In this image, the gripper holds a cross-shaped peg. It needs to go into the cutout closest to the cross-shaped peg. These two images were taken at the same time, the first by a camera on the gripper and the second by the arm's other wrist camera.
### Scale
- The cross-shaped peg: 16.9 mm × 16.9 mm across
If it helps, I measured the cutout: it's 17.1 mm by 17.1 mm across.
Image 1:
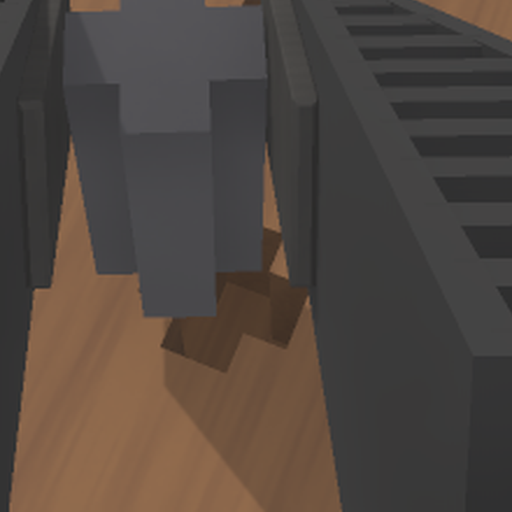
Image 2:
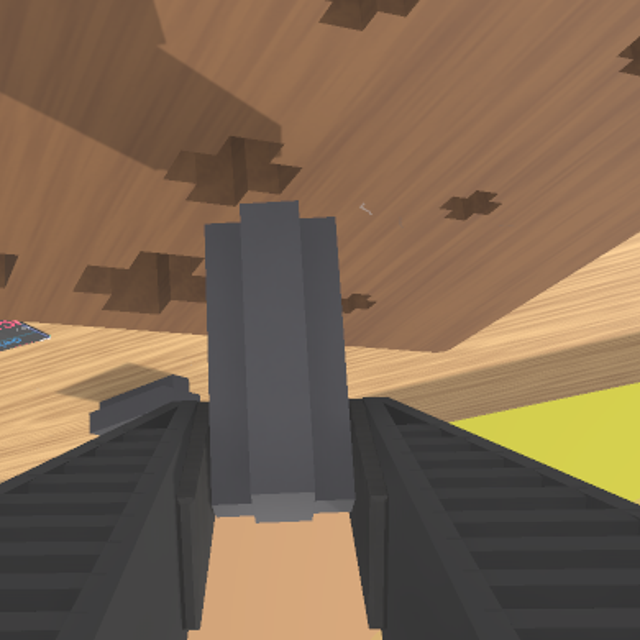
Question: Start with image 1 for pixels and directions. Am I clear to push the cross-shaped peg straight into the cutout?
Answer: Not yet. Roll the cross-shaped peg 24° clockwise, as seen from its tail end. Move the cross-shaped peg 4.2 mm to the right and 2.2 mm nearer to the camera. Then guide it straight in.
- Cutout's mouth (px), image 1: (223, 289)
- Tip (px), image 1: (177, 240)
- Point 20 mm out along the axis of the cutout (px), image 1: (214, 200)
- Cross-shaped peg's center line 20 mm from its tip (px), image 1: (170, 145)
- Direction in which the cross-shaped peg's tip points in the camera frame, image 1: [0.09, 0.60, 0.79]
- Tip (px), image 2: (270, 233)
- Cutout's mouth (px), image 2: (232, 173)
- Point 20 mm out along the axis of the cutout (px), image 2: (243, 312)
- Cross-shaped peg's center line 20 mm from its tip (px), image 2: (277, 375)
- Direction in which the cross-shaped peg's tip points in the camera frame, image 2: [-0.03, -0.95, 0.31]
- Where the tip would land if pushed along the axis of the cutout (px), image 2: (265, 177)
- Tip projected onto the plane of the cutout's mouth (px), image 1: (182, 275)
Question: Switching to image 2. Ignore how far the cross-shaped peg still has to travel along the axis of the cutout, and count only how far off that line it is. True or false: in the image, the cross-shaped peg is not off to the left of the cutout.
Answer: True
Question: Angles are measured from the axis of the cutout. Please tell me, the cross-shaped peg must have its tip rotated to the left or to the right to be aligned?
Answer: To the left.
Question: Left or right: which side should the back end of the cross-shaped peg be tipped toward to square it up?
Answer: Right
